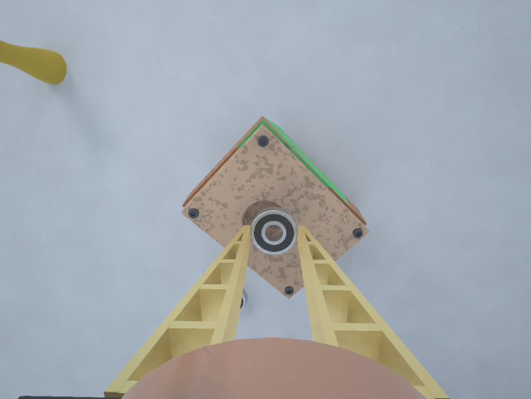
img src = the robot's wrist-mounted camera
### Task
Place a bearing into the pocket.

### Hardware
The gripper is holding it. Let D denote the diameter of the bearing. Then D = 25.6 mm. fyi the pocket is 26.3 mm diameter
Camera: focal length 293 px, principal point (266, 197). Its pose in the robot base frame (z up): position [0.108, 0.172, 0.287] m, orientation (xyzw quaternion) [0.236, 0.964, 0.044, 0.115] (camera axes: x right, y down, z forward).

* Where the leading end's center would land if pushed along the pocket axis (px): (273, 221)
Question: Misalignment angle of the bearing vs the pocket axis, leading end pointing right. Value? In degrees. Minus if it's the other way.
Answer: 3.4
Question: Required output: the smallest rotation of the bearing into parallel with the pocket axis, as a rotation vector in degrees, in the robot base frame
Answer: [-8, 0, -1]
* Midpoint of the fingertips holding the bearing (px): (274, 232)
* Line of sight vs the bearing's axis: 19.6°
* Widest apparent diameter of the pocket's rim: 44 px
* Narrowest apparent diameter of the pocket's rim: 39 px
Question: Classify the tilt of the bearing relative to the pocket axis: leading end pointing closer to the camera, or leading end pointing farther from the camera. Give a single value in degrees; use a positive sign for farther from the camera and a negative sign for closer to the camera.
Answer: 7.7
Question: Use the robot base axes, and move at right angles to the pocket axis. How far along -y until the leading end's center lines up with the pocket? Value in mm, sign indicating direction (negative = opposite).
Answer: 2.2
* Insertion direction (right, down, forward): [-0.02, -0.36, 0.93]
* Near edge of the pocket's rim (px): (262, 201)
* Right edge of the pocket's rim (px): (286, 220)
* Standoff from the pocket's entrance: 9.1 mm
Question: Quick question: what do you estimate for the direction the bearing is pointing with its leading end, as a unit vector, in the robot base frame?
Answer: [0.09, -0.16, -0.98]
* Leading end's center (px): (274, 228)
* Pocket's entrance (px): (264, 222)
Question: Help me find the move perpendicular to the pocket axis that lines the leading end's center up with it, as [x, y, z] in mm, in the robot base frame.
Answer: [4.8, -2.2, 1.1]
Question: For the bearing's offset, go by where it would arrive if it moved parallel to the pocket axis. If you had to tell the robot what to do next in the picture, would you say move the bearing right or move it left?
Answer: I'd say move it left.
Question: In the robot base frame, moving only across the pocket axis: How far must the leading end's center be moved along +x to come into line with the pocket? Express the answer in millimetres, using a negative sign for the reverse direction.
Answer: 4.8
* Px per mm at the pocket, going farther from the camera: 1.5
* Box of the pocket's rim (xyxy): [242, 201, 286, 241]
